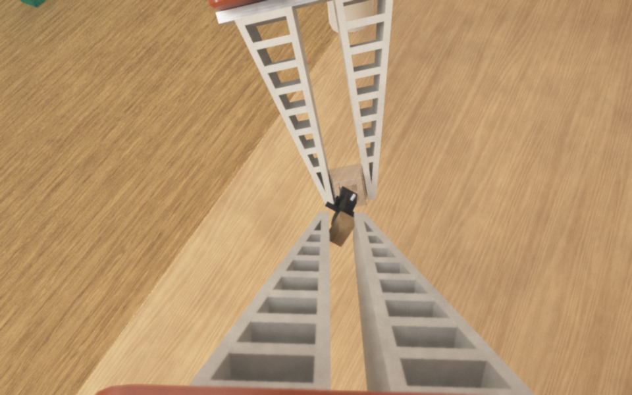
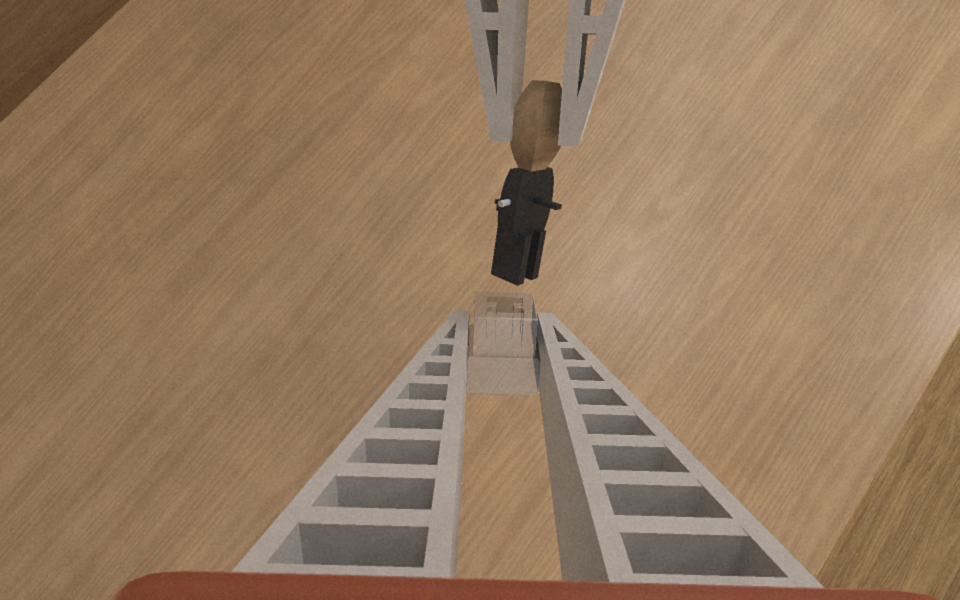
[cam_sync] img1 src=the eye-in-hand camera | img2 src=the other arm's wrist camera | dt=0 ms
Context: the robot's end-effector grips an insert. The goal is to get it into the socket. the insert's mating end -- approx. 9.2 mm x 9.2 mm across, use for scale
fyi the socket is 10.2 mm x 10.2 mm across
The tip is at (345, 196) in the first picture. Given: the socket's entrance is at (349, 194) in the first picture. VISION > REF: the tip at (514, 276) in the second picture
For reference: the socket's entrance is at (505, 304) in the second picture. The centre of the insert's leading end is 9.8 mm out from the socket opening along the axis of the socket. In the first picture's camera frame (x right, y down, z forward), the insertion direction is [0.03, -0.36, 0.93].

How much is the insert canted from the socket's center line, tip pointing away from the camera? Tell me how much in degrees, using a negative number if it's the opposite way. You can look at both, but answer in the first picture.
-0.5

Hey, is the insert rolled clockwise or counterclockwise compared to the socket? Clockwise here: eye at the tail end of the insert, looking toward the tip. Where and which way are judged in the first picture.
Clockwise

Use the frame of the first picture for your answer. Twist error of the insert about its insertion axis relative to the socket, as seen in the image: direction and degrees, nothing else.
clockwise 39.6°

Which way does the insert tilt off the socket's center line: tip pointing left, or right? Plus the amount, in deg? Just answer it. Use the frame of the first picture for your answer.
Right, 5.4 degrees

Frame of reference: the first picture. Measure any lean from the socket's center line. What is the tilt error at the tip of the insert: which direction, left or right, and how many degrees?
Right, 5.4°

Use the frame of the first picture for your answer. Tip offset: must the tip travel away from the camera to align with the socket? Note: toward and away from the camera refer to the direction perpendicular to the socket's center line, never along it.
Yes

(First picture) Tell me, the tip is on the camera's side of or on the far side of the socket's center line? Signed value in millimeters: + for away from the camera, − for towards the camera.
-3

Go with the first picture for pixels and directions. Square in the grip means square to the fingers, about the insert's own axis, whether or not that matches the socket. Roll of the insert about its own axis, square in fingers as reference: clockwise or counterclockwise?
Clockwise

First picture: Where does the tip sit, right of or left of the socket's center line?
Left

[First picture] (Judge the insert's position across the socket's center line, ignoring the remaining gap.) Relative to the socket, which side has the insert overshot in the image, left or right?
Left

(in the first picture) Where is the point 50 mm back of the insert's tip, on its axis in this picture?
(339, 239)

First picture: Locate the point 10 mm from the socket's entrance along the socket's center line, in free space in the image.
(350, 200)

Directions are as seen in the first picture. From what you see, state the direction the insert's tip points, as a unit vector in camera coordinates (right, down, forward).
[0.12, -0.38, 0.92]

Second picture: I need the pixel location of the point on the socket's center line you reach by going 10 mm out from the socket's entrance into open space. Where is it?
(506, 271)

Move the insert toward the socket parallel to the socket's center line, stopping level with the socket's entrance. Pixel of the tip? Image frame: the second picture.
(512, 308)

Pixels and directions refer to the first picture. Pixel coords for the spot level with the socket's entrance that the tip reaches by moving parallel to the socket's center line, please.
(345, 190)
